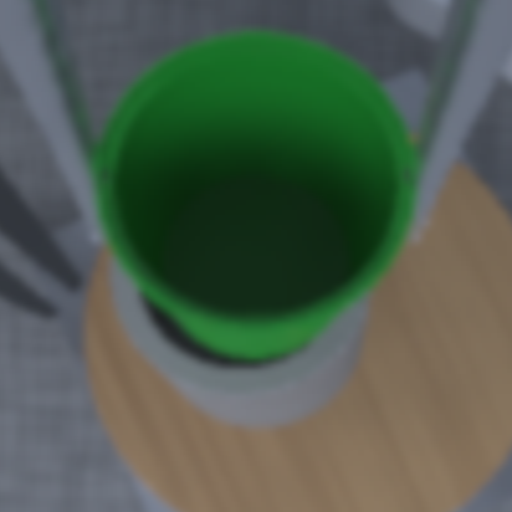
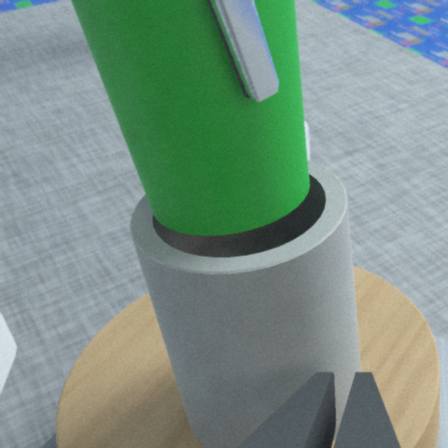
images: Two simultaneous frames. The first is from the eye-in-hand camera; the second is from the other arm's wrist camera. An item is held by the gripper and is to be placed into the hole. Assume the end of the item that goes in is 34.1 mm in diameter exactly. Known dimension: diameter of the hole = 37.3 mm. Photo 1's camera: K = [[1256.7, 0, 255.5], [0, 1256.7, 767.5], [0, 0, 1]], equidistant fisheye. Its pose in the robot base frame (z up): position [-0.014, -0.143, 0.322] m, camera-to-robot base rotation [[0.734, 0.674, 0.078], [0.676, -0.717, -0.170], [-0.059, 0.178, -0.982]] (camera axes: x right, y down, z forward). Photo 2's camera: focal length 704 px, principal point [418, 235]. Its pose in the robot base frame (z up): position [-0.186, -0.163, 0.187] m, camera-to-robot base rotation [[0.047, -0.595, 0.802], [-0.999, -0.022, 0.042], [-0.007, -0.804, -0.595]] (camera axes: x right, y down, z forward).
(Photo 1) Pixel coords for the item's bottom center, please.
[255, 263]
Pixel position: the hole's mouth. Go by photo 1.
[240, 267]
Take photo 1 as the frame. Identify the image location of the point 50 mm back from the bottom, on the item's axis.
[255, 184]
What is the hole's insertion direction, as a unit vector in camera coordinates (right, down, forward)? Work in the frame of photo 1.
[0.06, -0.18, 0.98]
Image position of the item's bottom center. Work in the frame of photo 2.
[232, 192]
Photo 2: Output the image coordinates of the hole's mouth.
[240, 204]
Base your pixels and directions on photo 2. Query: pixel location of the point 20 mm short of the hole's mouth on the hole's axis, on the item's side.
[225, 123]
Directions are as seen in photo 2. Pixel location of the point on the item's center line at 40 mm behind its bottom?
[191, 9]
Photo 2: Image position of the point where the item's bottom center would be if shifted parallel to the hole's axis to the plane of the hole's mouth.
[233, 199]
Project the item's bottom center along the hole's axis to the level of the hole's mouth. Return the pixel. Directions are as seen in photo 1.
[256, 266]
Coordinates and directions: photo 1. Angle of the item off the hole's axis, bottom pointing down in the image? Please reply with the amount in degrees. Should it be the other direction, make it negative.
0
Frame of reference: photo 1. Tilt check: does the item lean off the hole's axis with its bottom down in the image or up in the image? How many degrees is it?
0 degrees
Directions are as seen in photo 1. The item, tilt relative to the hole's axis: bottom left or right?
Left
